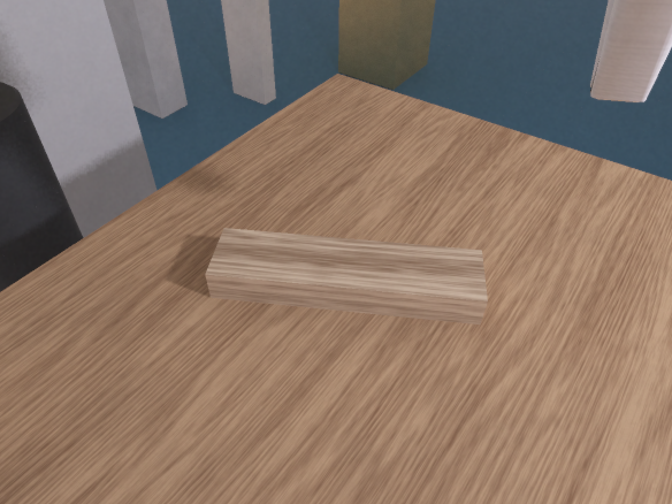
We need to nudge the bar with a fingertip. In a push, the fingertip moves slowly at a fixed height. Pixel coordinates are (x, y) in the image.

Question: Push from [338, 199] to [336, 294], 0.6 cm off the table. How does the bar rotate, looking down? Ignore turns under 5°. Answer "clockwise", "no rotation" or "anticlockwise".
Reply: anticlockwise
